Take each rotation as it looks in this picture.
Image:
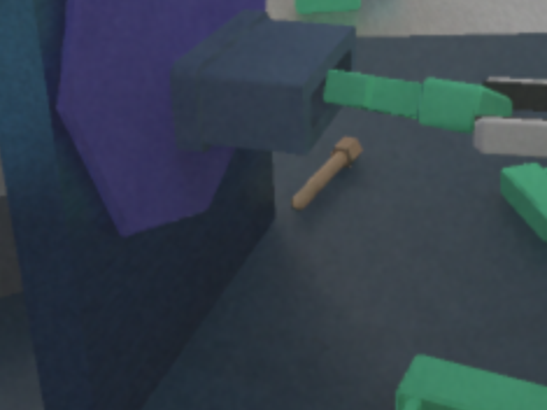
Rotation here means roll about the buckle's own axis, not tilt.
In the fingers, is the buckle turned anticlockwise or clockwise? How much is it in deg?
16.6° clockwise
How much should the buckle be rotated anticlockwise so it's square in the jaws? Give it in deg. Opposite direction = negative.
16.6
